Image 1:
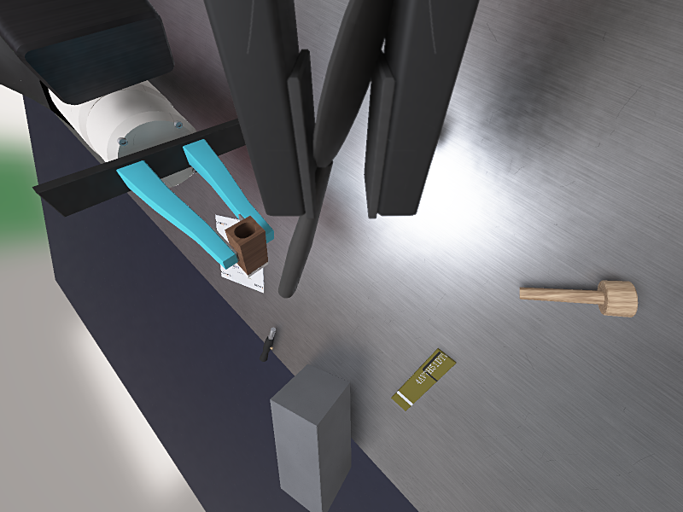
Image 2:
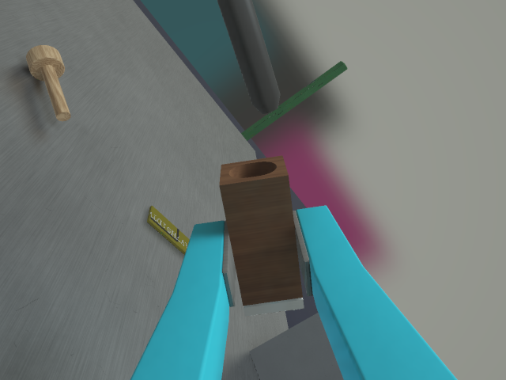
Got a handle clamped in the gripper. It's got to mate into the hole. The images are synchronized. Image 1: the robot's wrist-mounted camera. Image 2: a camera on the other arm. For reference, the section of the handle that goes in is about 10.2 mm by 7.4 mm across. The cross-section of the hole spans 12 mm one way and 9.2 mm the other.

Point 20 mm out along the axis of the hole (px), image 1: (240, 206)
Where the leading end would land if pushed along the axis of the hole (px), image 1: (286, 295)
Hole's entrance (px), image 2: (252, 169)
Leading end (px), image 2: (269, 110)
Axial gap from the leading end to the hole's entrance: 3.0 mm
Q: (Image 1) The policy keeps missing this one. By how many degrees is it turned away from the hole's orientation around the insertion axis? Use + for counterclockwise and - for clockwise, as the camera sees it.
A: 20°
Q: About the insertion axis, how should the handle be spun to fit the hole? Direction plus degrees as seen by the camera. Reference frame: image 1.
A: CW 20°
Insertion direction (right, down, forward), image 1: [-0.20, 0.49, 0.85]
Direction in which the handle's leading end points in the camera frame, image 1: [-0.31, 0.59, 0.75]
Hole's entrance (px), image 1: (245, 230)
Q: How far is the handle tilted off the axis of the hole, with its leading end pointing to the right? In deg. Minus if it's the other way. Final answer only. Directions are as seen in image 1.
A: -8
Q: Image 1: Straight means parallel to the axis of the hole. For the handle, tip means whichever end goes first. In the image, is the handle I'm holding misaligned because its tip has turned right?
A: No
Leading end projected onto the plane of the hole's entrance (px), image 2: (270, 118)
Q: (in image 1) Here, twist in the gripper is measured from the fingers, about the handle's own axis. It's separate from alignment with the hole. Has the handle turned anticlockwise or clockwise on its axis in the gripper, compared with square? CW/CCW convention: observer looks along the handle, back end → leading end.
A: Clockwise
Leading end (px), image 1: (286, 292)
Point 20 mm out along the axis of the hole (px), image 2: (240, 88)
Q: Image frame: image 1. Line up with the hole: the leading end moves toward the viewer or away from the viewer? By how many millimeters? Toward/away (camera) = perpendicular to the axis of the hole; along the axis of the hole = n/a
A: 41.3 mm away
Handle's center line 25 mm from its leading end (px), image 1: (295, 263)
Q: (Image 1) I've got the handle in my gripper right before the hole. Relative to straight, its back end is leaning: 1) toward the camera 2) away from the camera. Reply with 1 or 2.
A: 2
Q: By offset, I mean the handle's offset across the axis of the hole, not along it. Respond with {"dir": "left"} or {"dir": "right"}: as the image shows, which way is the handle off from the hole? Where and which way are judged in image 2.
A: {"dir": "right"}
